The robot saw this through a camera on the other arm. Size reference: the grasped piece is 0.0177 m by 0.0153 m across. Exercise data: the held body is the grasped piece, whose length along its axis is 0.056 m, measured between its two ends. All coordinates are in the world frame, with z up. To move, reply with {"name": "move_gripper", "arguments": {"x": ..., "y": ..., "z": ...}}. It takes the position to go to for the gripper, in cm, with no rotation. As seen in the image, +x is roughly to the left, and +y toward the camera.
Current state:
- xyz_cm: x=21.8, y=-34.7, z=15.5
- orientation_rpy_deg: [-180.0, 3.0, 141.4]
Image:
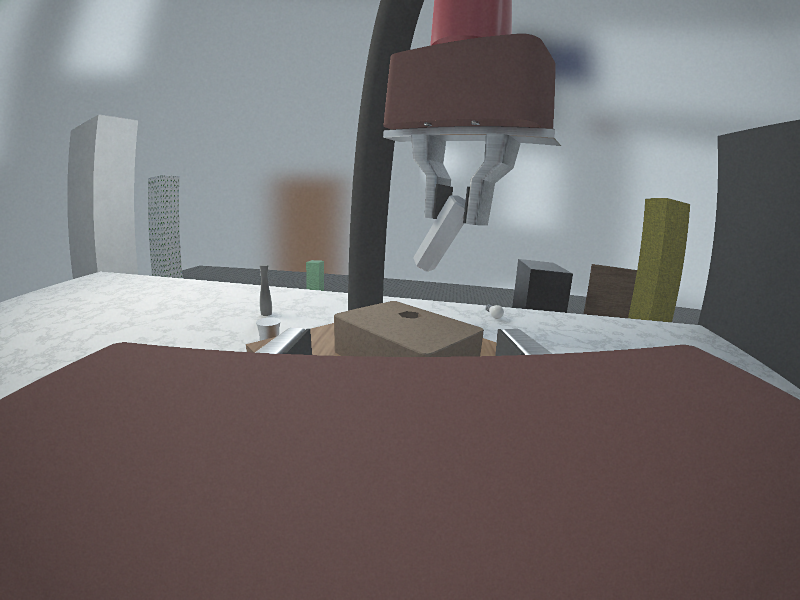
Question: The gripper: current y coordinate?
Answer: -34.7

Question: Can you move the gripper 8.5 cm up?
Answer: {"name": "move_gripper", "arguments": {"x": 21.8, "y": -34.7, "z": 24.0}}
